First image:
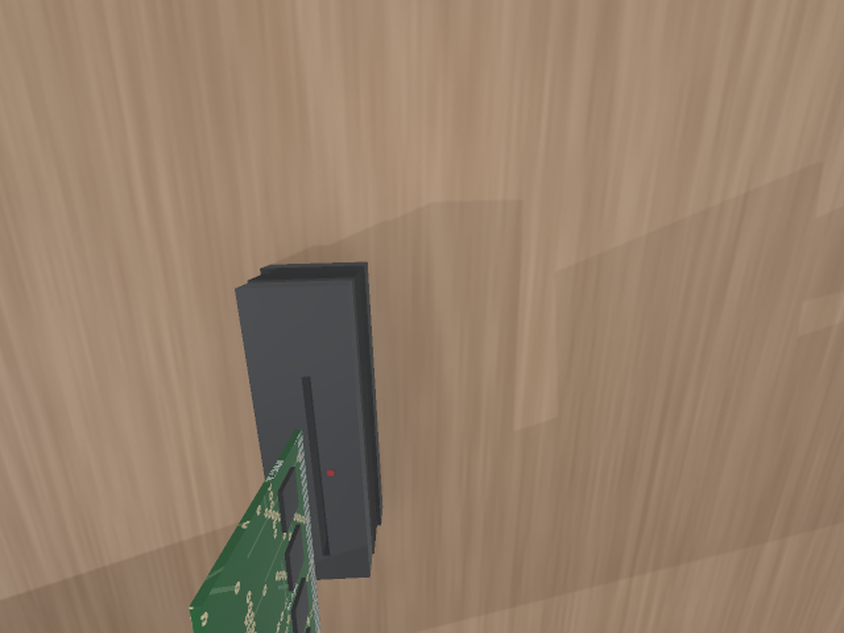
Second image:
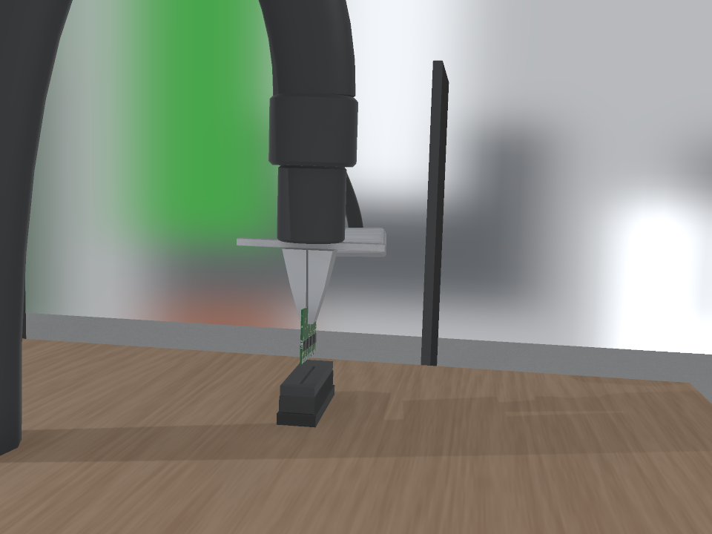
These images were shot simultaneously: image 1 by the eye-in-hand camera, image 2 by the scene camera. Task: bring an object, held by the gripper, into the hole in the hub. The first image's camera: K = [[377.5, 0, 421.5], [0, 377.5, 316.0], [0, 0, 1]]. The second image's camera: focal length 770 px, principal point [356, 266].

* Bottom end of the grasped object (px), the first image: [309, 536]
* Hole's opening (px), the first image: [316, 472]
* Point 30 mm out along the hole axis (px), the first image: [283, 567]
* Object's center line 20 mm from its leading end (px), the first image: [282, 613]
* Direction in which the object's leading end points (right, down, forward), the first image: [-0.03, -0.21, 0.98]
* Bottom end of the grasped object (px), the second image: [307, 358]
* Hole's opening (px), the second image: [307, 374]
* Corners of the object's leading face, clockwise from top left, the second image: [299, 364], [313, 353], [315, 353], [301, 364]
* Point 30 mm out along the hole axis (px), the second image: [308, 339]
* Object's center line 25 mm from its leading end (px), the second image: [308, 328]
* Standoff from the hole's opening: 15.6 mm
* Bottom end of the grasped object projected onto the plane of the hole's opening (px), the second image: [307, 376]
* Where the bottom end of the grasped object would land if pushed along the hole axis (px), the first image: [322, 492]
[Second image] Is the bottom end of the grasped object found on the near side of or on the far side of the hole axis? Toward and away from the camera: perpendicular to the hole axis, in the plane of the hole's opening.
Near side
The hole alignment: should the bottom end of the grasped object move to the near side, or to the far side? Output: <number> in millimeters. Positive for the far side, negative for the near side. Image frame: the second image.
+6.7
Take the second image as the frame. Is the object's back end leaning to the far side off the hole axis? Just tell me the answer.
Yes
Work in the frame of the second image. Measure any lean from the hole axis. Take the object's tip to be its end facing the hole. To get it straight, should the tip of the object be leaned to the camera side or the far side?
Lean it 3° to the far side.
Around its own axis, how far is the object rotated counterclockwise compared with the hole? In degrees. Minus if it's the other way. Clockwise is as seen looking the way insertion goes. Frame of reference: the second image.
0
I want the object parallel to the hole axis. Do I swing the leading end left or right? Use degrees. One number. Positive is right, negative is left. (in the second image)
0
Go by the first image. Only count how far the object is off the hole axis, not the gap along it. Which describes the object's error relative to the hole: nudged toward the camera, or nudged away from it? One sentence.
It's nudged away from the camera.
